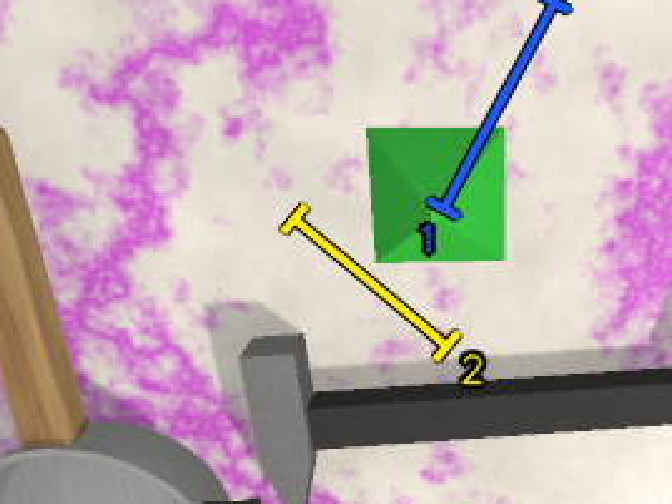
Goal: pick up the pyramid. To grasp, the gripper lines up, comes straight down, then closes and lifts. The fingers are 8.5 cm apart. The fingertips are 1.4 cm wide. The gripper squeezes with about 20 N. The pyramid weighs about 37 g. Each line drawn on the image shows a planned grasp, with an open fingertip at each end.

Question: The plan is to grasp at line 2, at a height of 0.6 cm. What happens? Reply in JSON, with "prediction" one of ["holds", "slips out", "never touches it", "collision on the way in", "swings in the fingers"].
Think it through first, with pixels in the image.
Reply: Open fingertips: (294, 219) and (446, 346)
Way in: clear.
Between the pads: nothing. They close 0.6 cm short of it.
Answer: {"prediction": "never touches it"}
